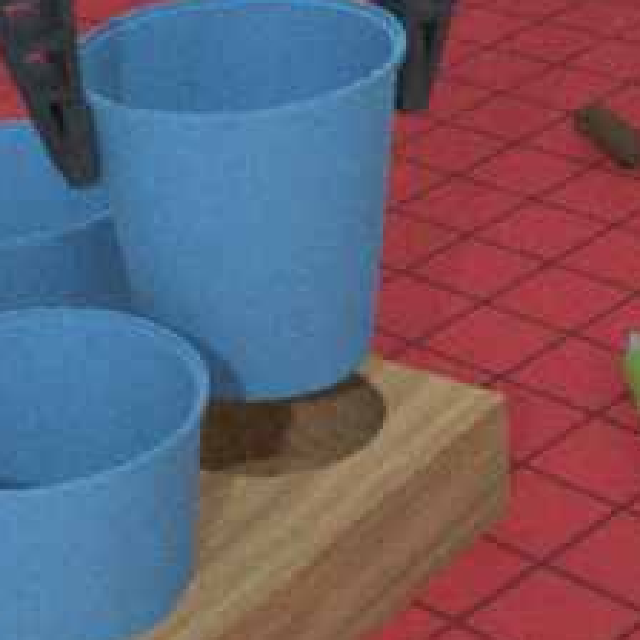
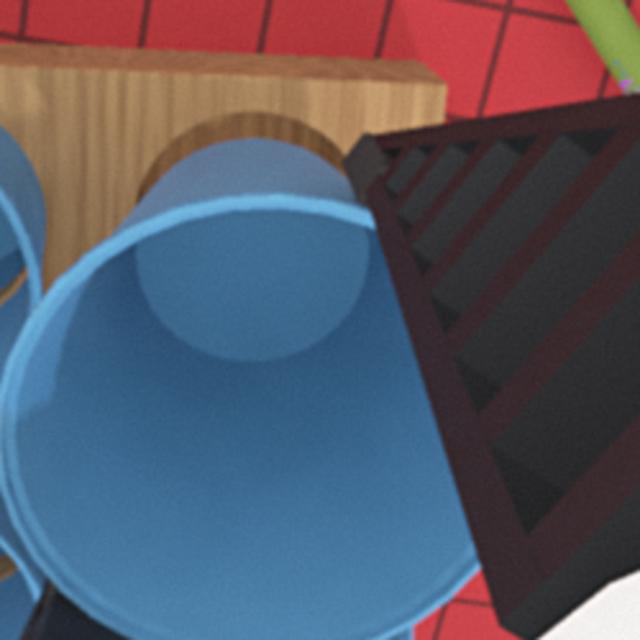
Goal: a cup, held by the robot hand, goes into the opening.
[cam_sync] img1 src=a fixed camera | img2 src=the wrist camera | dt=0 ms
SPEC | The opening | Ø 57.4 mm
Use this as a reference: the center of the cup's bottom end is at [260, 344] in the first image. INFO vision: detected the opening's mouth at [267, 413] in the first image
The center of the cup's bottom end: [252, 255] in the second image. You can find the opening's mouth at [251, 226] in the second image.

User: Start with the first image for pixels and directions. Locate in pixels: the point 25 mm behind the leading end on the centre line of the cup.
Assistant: [252, 252]

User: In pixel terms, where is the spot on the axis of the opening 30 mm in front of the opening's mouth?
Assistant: [257, 306]

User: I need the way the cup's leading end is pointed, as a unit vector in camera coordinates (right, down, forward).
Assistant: [0.15, 0.92, 0.37]

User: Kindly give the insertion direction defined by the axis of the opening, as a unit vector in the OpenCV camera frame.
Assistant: [0.15, 0.92, 0.37]

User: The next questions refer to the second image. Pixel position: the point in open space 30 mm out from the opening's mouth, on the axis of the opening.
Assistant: [255, 274]

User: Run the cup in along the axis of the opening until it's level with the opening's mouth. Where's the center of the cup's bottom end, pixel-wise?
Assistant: [250, 226]

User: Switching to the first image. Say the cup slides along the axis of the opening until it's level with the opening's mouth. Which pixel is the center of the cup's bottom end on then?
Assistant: [267, 412]
